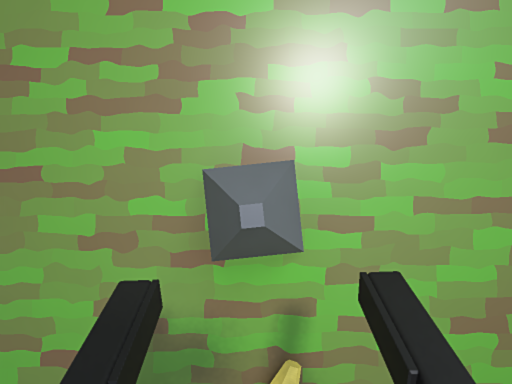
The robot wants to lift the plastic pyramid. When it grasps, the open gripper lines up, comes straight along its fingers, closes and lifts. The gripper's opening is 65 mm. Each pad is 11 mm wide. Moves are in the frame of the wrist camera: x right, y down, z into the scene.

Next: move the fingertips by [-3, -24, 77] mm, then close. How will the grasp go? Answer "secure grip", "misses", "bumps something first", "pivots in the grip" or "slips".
secure grip

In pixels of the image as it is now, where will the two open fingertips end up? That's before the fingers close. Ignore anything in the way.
[191, 208] and [313, 204]
